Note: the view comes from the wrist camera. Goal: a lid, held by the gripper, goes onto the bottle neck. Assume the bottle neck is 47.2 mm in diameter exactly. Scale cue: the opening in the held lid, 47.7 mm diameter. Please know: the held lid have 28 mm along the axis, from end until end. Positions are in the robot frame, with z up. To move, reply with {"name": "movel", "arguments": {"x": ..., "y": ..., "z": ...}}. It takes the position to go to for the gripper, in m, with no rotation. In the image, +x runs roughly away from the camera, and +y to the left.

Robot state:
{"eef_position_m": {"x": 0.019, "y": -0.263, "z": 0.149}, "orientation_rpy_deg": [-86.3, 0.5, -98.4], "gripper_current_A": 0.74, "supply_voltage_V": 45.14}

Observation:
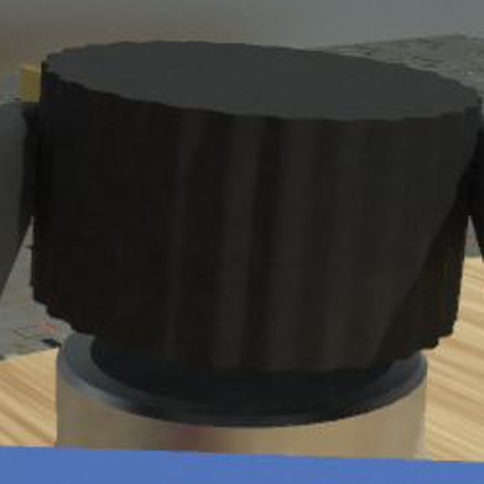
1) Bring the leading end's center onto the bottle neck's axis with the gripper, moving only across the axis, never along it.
{"name": "movel", "arguments": {"x": 0.021, "y": -0.263, "z": 0.149}}
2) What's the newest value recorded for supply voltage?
45.14 V
